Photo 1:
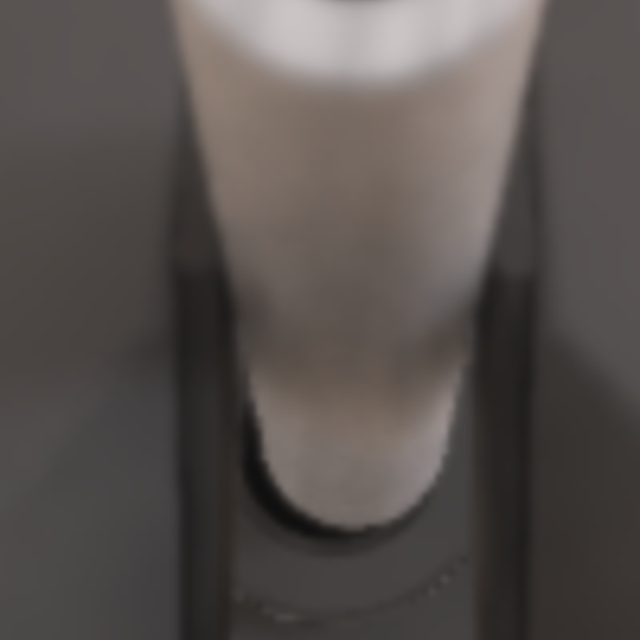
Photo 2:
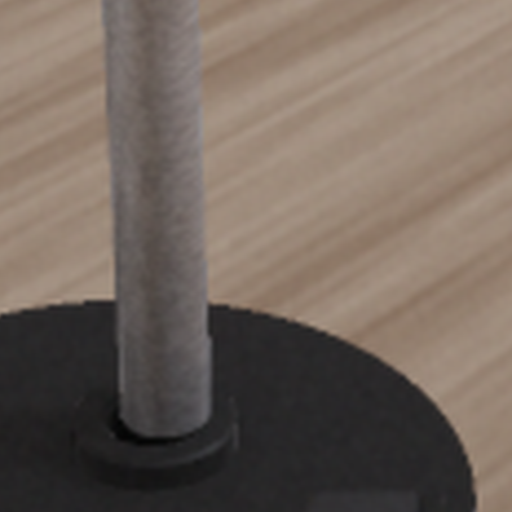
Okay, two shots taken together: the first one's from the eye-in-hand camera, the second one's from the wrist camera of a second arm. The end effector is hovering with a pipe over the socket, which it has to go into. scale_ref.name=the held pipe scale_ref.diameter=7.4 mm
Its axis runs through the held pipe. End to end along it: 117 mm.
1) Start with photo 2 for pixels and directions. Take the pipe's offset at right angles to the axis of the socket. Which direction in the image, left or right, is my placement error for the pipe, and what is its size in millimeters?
Right, 1 mm
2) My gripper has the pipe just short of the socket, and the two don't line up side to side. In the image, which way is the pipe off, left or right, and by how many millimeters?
Right, 1 mm
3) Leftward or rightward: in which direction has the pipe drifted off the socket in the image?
Rightward
